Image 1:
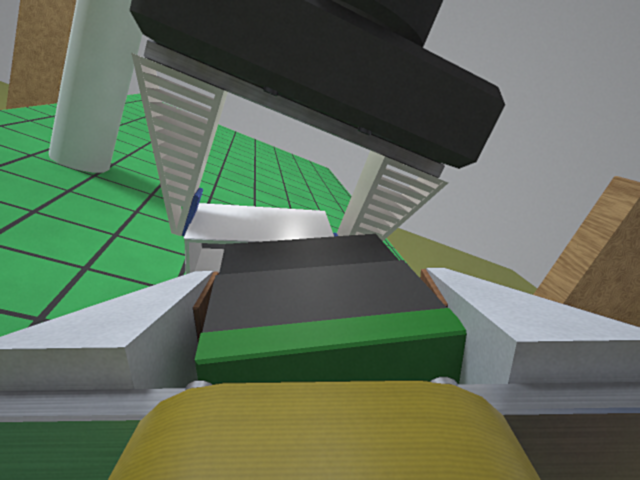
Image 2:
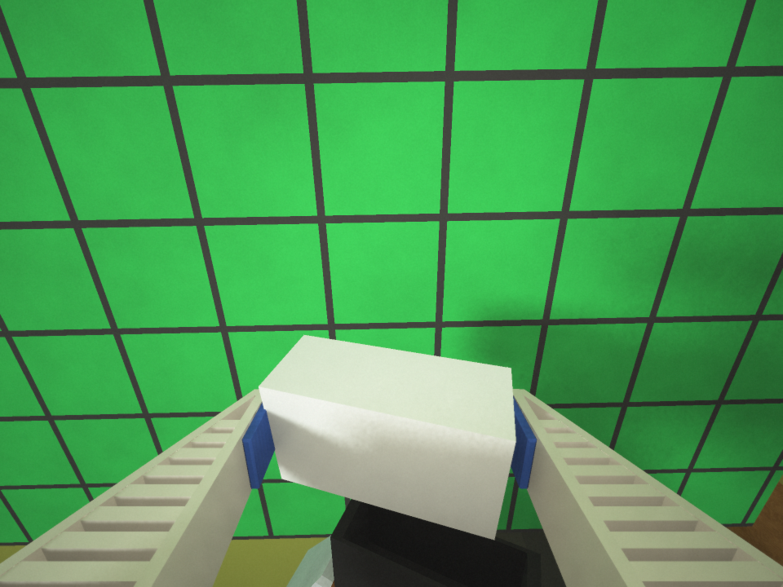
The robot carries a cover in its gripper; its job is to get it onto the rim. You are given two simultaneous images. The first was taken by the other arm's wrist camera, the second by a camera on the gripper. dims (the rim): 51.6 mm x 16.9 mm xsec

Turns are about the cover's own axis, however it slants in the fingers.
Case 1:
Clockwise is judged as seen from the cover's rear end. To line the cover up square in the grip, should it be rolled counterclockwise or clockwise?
counterclockwise

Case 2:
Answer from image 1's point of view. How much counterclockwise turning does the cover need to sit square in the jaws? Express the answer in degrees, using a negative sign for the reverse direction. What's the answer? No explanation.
-16
